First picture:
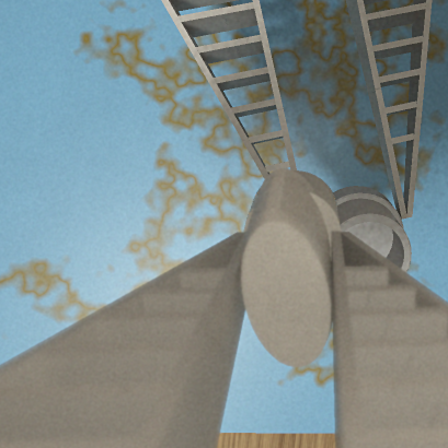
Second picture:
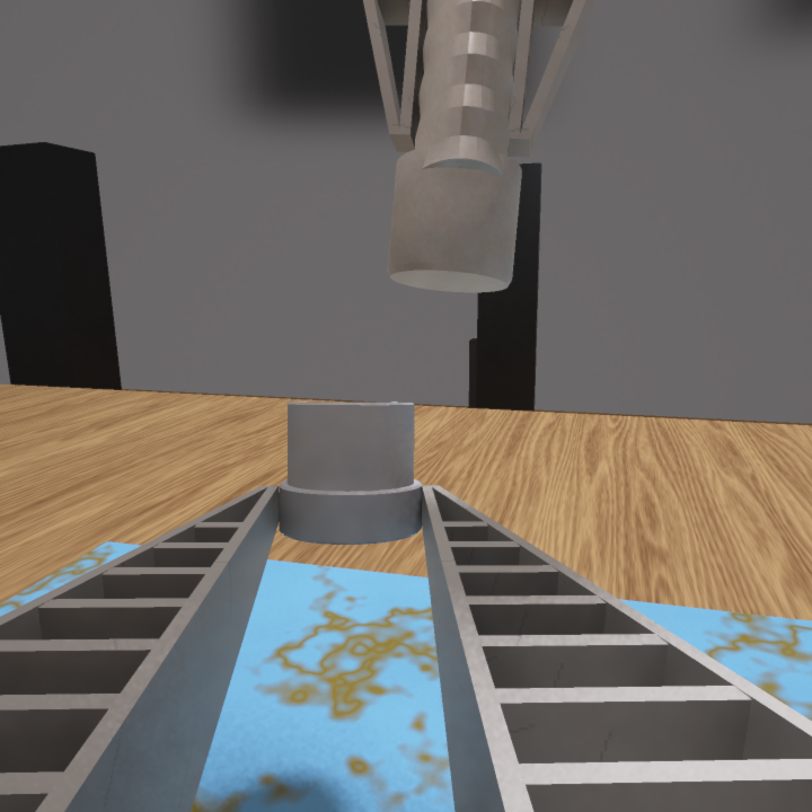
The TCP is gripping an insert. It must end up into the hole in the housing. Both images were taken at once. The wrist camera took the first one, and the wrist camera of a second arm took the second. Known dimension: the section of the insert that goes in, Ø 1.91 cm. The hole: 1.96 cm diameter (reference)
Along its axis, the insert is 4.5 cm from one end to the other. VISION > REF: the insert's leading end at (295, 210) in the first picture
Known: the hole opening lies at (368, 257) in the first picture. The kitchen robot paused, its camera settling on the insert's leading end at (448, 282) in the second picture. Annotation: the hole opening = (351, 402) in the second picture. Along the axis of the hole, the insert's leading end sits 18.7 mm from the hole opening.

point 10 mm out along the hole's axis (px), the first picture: (375, 271)
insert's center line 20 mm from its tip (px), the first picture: (292, 240)
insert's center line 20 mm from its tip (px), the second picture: (460, 151)
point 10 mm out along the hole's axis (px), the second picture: (351, 349)
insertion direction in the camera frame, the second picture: [0.00, 1.00, 0.01]
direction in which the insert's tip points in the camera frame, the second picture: [-0.09, 1.00, 0.03]
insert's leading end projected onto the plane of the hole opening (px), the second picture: (448, 403)
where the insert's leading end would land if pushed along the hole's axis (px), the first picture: (291, 189)

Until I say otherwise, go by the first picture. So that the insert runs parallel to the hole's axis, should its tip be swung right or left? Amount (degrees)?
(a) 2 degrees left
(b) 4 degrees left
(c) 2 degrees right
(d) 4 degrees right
b

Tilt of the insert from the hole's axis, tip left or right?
right

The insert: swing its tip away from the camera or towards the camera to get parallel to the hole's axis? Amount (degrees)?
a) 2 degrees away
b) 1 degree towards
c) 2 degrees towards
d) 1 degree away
c

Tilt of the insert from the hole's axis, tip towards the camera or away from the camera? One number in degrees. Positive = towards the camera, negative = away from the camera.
-2

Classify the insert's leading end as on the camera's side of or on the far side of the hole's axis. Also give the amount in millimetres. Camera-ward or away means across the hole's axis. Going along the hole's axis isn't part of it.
24.7 mm to the camera's side

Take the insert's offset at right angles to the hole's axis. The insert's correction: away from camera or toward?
Away from the camera.

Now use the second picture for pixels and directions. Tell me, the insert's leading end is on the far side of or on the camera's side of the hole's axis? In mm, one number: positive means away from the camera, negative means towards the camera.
-22.6
